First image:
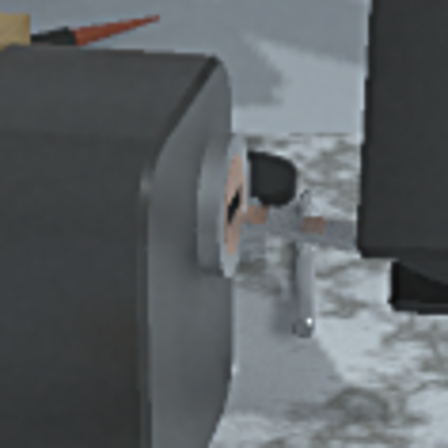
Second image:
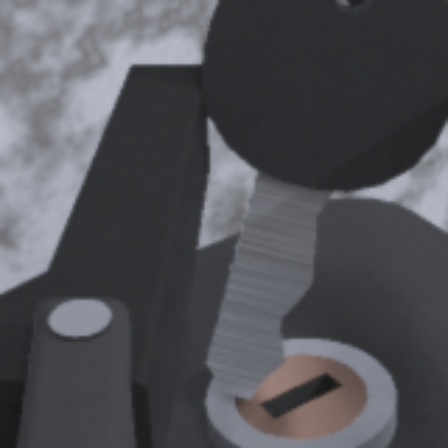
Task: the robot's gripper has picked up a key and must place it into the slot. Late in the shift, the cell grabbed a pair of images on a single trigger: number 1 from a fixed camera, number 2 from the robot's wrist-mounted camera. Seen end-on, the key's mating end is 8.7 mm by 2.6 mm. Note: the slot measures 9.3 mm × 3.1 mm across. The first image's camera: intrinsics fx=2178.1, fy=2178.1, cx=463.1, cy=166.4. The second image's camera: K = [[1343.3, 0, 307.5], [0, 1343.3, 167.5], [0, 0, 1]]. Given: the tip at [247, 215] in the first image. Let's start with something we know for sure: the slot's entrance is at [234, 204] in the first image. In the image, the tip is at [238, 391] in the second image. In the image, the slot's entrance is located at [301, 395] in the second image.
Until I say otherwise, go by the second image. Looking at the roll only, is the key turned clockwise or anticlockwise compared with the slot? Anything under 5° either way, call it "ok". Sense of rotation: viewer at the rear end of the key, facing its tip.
clockwise
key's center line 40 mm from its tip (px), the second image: [336, 48]
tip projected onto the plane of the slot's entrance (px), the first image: [242, 215]
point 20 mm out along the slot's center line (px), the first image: [370, 214]

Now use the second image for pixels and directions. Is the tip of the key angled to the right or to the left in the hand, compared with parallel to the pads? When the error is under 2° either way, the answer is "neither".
left
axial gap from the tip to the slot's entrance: 0.8 mm
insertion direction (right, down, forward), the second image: [0.03, 0.87, 0.48]
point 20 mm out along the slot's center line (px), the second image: [295, 241]
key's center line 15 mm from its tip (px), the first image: [335, 234]
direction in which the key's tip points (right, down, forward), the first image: [-0.90, -0.17, 0.41]
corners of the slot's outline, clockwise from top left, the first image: [240, 183], [240, 203], [227, 227], [227, 206]
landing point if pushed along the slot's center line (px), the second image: [239, 397]

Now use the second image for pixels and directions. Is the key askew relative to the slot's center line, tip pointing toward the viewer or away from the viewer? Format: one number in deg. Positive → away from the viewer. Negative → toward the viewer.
-11
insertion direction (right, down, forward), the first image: [-0.99, -0.06, 0.09]
